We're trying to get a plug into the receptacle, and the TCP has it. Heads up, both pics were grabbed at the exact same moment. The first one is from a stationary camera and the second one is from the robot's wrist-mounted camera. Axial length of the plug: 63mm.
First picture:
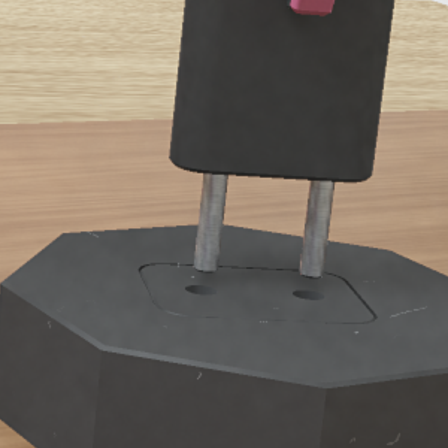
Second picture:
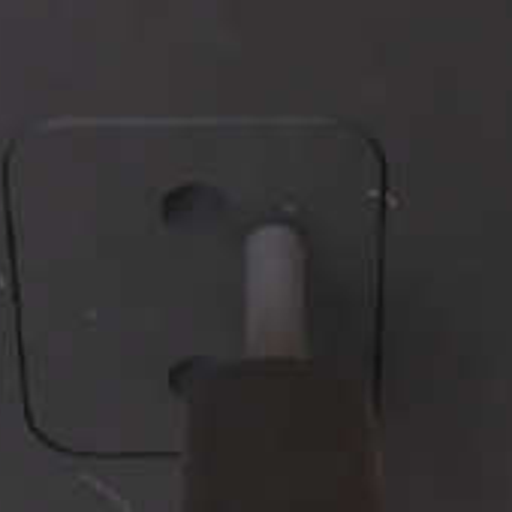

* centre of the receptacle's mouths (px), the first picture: [255, 292]
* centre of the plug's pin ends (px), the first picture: [258, 273]
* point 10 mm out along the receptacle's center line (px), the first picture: [261, 236]
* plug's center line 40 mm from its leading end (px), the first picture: [284, 48]
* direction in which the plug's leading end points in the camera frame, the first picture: [-0.10, 0.96, 0.24]
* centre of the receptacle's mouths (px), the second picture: [198, 297]
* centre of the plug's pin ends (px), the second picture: [273, 327]
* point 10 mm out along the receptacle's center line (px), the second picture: [195, 394]
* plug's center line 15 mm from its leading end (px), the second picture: [276, 482]
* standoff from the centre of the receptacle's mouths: 1.7 mm
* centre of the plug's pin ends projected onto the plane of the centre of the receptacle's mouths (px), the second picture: [272, 311]
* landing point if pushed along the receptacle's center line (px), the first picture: [257, 282]

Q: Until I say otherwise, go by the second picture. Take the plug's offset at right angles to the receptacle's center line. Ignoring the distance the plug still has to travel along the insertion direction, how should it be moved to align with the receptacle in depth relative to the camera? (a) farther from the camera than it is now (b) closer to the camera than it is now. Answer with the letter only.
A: b

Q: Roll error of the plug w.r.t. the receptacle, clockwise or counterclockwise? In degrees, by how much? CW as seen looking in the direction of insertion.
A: clockwise, 0.6°

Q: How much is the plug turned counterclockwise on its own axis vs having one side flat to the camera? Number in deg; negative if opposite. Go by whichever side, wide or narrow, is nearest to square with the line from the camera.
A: -1.4

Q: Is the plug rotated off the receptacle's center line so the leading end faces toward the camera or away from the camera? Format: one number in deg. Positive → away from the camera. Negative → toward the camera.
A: 0.0

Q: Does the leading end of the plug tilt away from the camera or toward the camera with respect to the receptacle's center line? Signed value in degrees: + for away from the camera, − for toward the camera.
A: 0.0
